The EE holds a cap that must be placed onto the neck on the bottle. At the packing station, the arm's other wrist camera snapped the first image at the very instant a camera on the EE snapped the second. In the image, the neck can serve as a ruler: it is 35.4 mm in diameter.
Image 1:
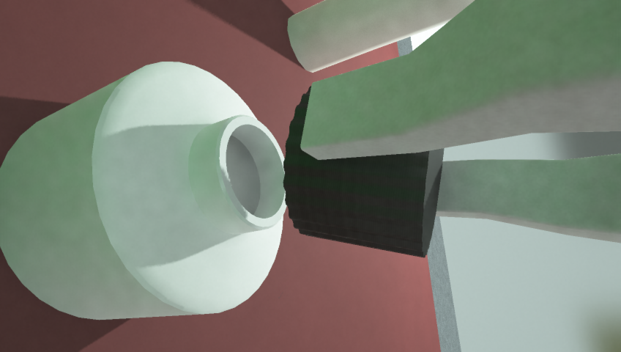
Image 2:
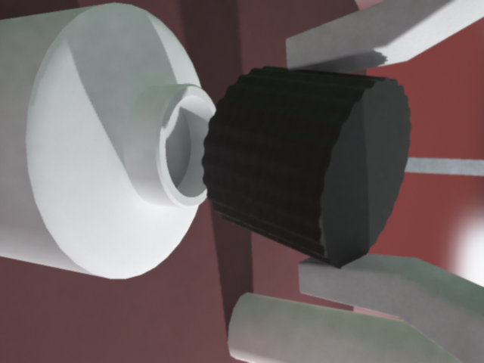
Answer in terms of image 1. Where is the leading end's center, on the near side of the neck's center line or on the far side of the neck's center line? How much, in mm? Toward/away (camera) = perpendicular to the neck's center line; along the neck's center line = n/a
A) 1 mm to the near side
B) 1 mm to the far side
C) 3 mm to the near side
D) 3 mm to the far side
A
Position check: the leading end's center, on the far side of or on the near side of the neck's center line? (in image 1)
Near side
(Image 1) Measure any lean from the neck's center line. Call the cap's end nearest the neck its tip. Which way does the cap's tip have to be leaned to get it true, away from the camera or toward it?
Away
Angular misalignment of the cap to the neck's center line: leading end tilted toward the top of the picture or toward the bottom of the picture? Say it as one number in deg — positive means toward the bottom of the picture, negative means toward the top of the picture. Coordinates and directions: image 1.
-19
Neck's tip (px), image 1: (258, 170)
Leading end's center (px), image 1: (318, 160)
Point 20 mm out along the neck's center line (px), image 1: (316, 155)
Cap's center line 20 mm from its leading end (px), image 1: (391, 167)
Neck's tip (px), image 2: (195, 147)
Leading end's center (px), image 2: (260, 148)
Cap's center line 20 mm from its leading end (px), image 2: (327, 165)
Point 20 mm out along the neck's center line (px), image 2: (260, 149)
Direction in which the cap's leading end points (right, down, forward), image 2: [-0.74, -0.25, 0.62]
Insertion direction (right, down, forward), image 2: [-0.91, -0.06, 0.41]
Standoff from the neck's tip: 21 mm
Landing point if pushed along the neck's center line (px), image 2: (191, 146)
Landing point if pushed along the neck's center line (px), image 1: (258, 175)
